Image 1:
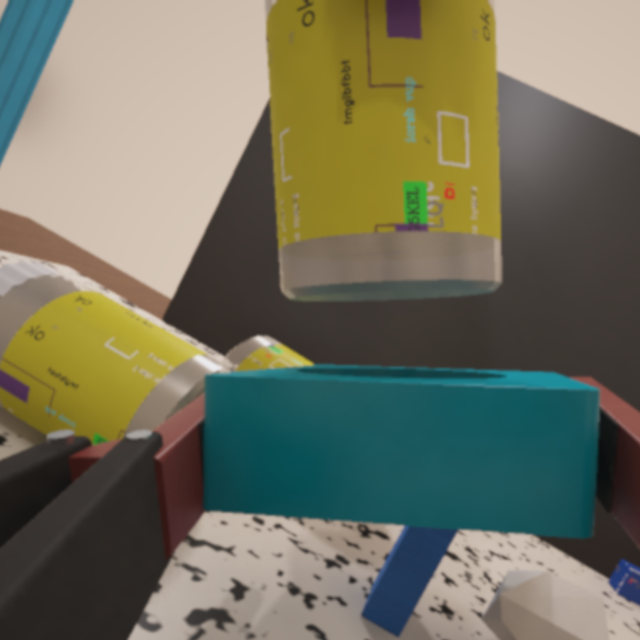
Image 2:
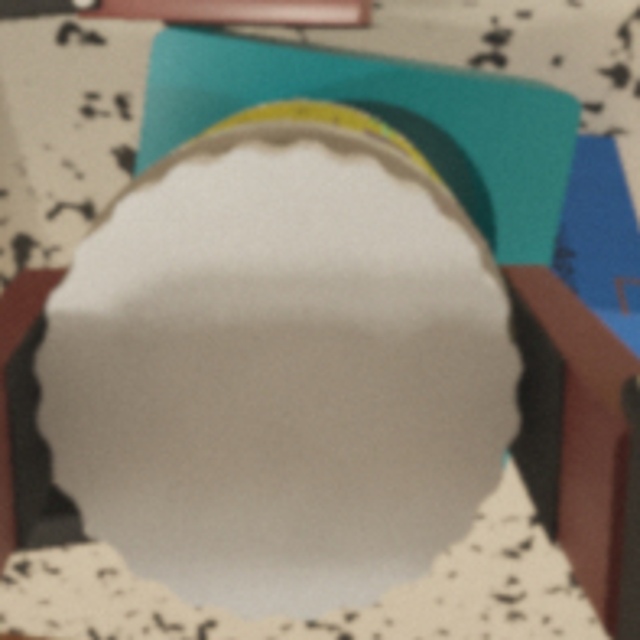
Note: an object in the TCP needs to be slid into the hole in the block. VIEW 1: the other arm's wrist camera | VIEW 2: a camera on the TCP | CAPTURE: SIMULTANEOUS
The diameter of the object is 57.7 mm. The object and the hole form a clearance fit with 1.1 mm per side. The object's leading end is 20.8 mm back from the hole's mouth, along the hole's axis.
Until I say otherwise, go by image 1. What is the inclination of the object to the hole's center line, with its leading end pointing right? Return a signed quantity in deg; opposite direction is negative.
4
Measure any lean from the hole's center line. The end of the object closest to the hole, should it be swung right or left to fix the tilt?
It should be swung left.
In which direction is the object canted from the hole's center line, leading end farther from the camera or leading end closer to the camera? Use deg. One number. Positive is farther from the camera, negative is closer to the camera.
3
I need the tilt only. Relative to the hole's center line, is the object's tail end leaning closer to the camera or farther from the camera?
Closer
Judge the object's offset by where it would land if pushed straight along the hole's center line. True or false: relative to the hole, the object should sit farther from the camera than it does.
True
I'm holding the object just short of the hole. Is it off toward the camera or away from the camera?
It's off toward the camera.
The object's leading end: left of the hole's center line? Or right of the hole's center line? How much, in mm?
Left, 3 mm
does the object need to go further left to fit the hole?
no
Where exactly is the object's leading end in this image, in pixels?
[392, 296]
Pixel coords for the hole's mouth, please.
[401, 372]
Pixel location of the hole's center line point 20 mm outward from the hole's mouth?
[403, 302]
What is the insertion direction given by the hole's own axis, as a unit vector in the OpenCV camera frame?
[-0.03, 1.00, 0.05]
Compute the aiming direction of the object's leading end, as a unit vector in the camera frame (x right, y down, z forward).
[0.04, 0.99, 0.10]
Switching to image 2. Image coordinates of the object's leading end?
[301, 252]
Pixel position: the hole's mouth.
[353, 244]
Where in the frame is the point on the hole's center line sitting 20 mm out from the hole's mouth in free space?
[359, 267]
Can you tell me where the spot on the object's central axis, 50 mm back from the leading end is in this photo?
[291, 308]
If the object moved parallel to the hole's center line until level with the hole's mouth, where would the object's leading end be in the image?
[300, 229]
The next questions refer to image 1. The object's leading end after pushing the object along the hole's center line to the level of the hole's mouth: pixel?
[390, 373]
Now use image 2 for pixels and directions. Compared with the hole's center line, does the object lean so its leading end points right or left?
Right
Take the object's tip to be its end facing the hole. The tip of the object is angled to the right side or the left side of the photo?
It is angled to the right side.
